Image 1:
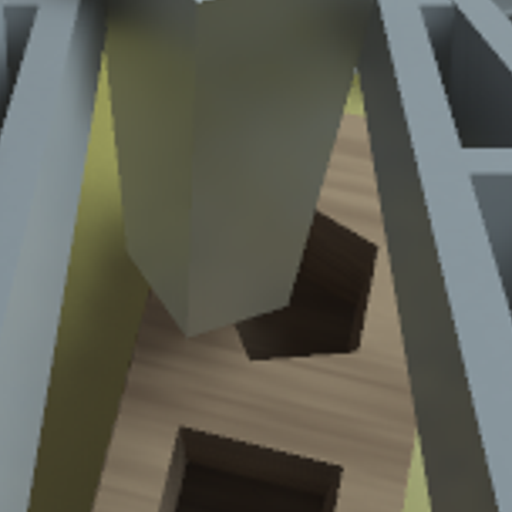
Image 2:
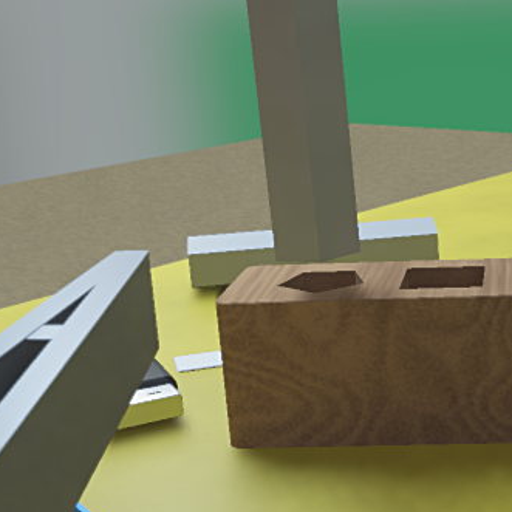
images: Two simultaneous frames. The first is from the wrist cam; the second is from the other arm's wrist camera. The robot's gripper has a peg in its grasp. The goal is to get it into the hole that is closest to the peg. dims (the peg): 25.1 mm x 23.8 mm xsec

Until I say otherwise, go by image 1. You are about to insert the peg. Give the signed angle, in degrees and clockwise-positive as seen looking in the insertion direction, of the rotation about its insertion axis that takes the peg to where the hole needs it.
+13°
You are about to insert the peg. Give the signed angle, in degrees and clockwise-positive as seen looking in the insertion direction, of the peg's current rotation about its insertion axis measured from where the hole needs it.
-13°
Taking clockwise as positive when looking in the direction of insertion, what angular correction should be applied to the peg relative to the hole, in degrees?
13°
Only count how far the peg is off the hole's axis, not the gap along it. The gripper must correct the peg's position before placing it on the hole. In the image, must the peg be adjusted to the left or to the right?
To the right
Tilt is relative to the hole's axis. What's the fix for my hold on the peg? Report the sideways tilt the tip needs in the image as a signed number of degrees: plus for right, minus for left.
2°
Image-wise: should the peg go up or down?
Down
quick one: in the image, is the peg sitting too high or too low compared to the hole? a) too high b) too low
a
